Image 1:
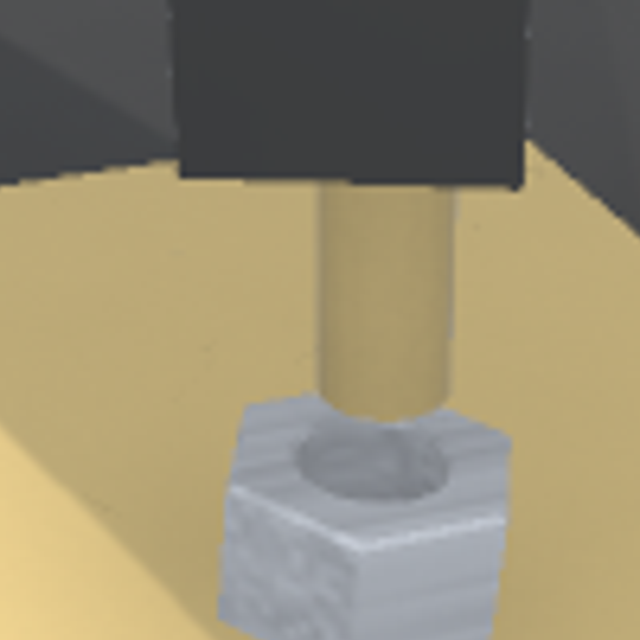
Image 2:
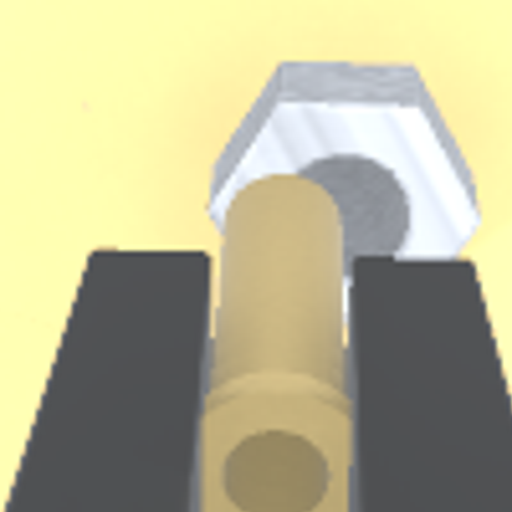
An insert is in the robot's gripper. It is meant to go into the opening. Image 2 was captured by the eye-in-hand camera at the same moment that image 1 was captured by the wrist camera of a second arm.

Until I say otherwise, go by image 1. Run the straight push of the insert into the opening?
Not yet. Tilt the insert's back end 4° right, pivoting on its tip. Shift the insert 4 mm toward the camera. Then guide it straight in.
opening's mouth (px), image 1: (372, 457)
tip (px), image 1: (384, 386)
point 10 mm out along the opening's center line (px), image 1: (388, 299)
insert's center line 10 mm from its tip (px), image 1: (386, 228)
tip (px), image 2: (282, 227)
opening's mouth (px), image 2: (344, 219)
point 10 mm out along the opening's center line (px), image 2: (346, 281)
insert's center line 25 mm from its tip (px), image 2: (276, 436)
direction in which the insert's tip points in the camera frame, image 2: [0.03, -0.44, 0.90]
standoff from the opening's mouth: 2 mm
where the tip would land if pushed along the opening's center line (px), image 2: (283, 214)
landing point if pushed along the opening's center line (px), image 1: (380, 420)

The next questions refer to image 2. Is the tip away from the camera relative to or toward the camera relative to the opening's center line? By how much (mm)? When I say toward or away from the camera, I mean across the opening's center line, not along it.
0 mm
